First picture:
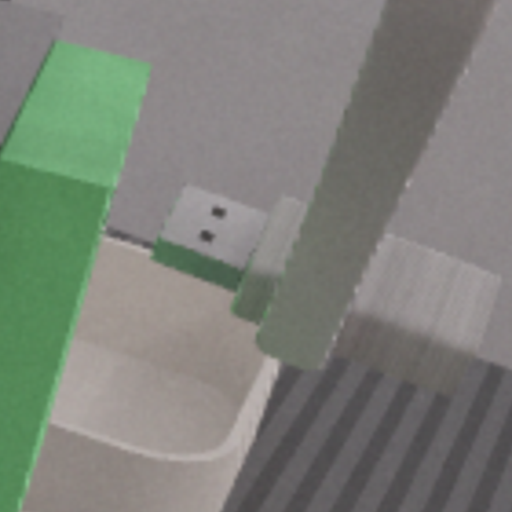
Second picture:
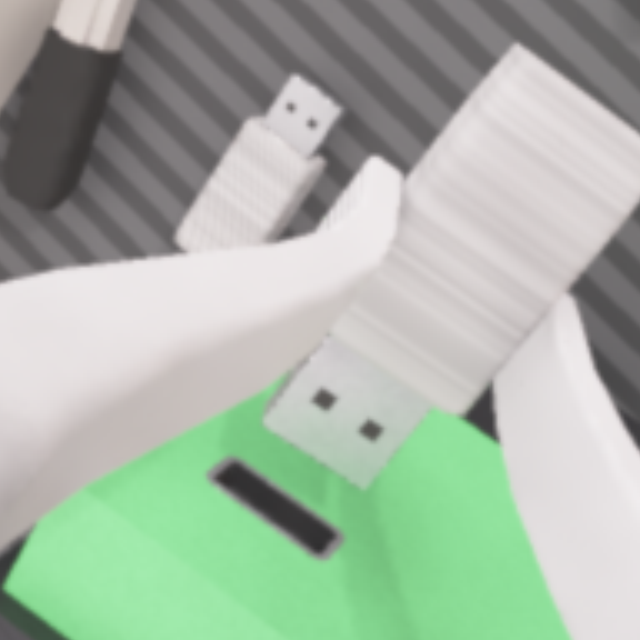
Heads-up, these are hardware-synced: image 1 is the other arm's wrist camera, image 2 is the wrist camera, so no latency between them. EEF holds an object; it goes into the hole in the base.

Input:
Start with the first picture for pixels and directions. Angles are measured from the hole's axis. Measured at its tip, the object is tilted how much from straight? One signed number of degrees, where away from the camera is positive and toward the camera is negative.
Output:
+5°

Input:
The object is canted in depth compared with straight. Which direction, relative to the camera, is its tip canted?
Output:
Away from the camera

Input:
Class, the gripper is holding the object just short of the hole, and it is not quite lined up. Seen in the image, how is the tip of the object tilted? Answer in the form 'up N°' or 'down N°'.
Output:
up 6°

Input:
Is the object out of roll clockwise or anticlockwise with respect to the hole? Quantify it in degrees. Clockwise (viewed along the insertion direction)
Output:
anticlockwise, 19°

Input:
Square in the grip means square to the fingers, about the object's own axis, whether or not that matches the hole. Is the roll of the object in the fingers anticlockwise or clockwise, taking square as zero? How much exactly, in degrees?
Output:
anticlockwise, 2°

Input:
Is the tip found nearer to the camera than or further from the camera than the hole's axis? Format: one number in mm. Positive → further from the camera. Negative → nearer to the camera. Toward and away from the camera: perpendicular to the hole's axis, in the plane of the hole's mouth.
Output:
-0.5
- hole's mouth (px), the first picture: (108, 208)
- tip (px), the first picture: (167, 221)
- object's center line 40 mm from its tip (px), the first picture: (464, 332)
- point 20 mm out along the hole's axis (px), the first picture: (257, 248)
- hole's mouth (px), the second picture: (275, 507)
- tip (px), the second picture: (313, 447)
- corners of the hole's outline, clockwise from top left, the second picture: (211, 478), (234, 460), (338, 534), (319, 556)
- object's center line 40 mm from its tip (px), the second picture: (577, 117)
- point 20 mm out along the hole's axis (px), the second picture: (373, 341)
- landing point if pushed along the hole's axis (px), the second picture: (276, 511)
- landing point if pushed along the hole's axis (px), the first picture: (109, 206)
